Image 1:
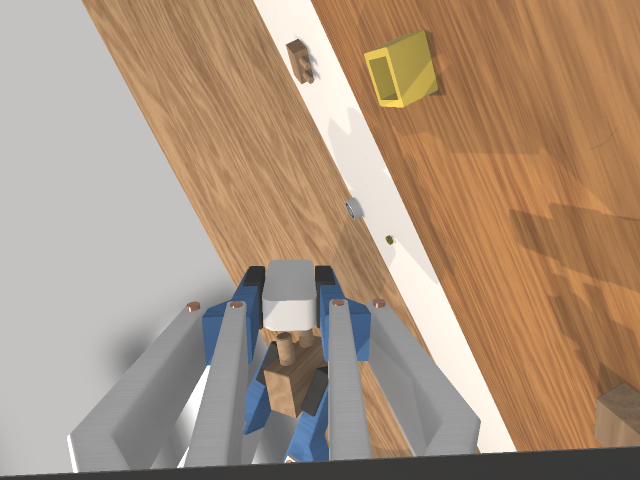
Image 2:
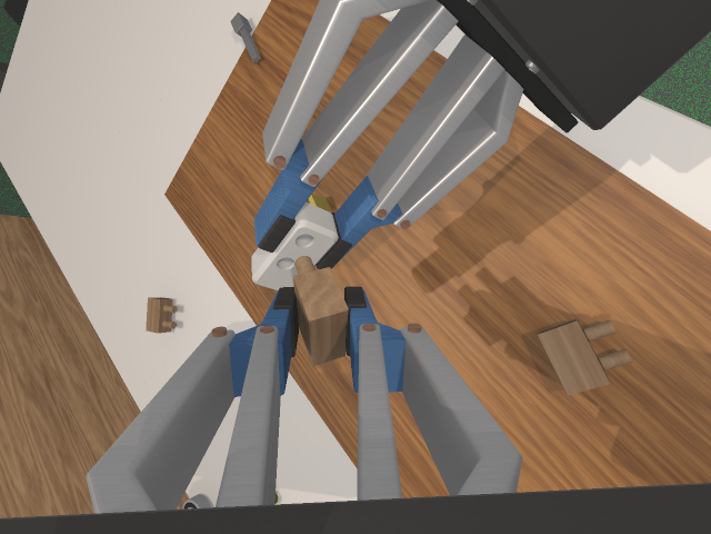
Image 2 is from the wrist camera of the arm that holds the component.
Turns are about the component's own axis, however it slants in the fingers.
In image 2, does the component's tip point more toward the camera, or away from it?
away
